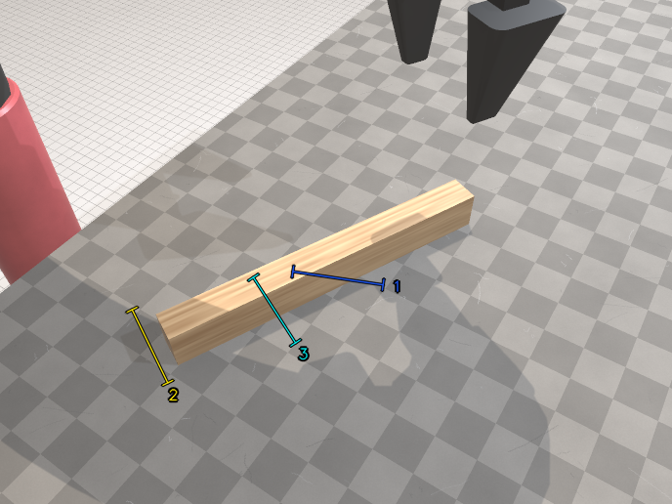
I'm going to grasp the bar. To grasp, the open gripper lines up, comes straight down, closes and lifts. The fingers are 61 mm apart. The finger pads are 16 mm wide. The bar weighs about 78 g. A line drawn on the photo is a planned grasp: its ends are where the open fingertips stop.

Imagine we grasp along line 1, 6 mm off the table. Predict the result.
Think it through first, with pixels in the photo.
Open fingertips: [292, 271] and [383, 284]
Way in: a finger hits the bar at [283, 256].
Answer: A finger hits the bar on the way in.
